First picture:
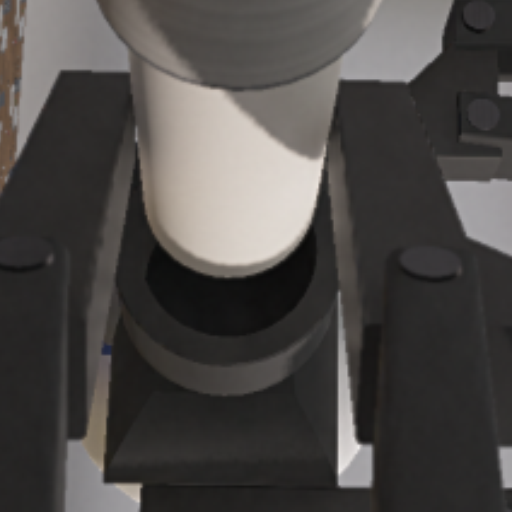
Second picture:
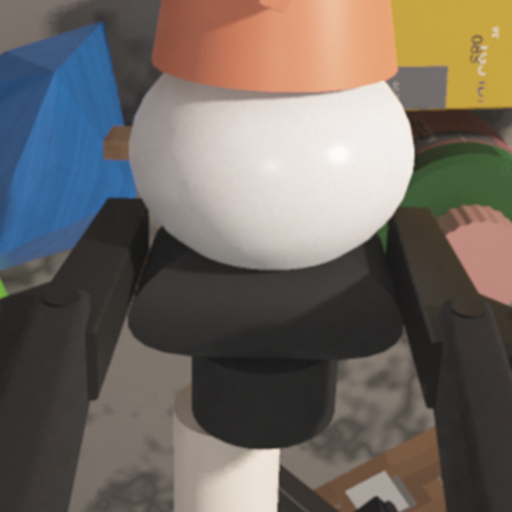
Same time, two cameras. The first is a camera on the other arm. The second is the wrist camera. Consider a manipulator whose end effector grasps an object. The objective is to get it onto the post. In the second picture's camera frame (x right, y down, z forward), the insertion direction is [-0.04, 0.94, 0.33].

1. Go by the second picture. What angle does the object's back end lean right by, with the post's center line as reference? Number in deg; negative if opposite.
0
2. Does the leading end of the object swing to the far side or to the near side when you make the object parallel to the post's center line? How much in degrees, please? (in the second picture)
0 degrees
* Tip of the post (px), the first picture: (230, 194)
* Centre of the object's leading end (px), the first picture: (229, 249)
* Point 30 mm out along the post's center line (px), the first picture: (227, 268)
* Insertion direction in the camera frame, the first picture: [0.09, -0.44, -0.90]
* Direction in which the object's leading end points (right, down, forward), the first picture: [0.09, -0.44, -0.90]
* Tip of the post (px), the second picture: (227, 403)
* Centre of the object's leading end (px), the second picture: (263, 404)
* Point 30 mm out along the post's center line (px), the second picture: (230, 256)
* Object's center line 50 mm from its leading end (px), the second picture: (272, 146)
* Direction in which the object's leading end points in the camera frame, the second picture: [-0.04, 0.94, 0.33]
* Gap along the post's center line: 0 mm
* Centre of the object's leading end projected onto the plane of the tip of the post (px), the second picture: (263, 405)
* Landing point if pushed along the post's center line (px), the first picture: (229, 249)
